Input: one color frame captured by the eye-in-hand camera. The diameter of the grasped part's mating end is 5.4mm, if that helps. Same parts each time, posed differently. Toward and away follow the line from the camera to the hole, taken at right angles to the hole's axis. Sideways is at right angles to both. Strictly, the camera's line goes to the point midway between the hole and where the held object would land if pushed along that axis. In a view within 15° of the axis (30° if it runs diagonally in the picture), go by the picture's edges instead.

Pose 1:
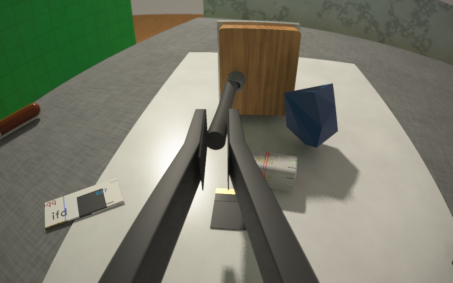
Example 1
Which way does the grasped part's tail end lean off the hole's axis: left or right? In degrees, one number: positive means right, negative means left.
-5
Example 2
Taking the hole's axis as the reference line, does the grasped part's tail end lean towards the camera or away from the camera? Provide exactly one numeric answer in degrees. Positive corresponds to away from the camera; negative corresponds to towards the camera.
-7
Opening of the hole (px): [236, 85]
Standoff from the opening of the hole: 0.5 mm

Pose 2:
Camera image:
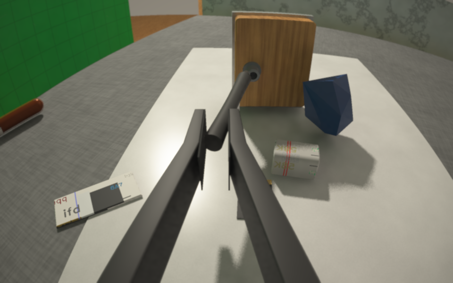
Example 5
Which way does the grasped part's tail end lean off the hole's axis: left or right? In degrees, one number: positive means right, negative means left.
-14
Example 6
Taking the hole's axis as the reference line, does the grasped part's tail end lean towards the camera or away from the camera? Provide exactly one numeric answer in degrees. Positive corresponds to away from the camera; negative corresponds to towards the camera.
-3
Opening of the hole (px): [253, 75]
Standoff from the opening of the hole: 3.2 mm

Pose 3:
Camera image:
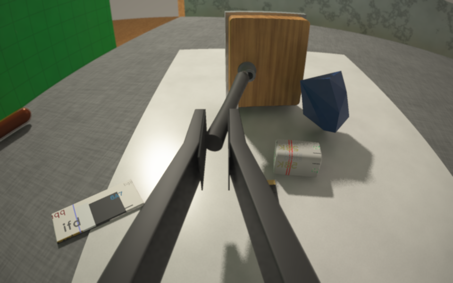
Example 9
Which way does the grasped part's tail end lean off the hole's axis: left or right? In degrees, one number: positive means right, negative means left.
-16
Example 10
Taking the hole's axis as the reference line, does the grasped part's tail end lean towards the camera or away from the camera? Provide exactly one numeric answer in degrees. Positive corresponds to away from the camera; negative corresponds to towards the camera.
-7
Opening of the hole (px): [249, 76]
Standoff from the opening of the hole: 1.2 mm

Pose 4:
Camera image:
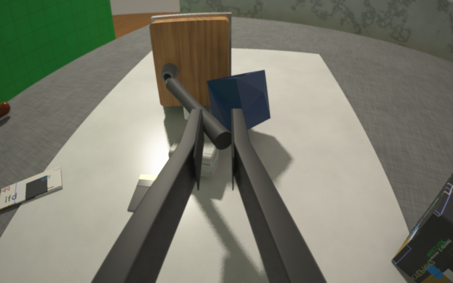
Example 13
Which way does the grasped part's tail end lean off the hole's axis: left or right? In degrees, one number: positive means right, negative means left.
23
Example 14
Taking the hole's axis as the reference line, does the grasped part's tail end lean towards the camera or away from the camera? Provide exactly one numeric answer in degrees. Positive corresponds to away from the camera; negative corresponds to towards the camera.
-17
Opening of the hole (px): [167, 77]
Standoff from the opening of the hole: 14.9 mm

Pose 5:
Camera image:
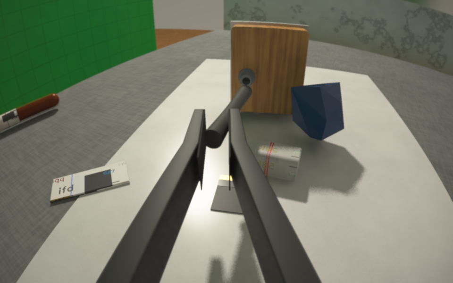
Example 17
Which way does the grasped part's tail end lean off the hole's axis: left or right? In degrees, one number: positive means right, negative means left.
-9
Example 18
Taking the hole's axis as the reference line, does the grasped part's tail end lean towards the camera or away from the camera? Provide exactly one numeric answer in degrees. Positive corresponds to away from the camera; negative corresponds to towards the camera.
-5
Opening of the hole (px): [246, 81]
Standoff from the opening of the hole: 12.2 mm

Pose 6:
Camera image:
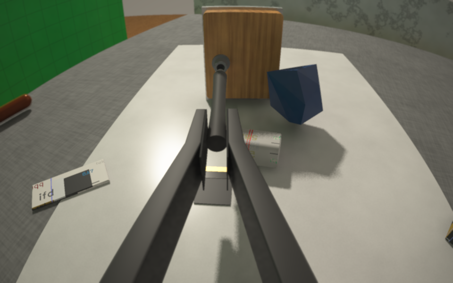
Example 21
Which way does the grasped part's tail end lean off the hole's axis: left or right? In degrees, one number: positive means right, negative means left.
0
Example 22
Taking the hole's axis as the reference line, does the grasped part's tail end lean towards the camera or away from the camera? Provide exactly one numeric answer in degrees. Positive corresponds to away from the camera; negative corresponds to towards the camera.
0
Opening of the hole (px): [220, 67]
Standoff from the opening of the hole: 9.1 mm

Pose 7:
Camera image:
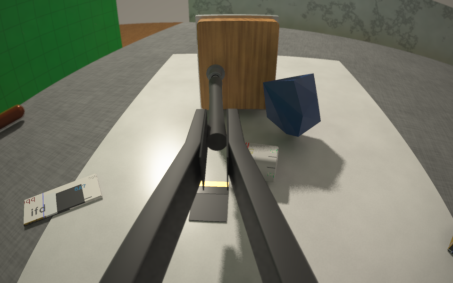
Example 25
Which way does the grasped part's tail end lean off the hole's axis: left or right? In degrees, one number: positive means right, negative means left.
1
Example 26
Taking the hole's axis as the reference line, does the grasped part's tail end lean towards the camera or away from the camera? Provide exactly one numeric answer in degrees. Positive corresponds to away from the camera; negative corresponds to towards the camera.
-3
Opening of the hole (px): [215, 78]
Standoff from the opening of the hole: 0.8 mm
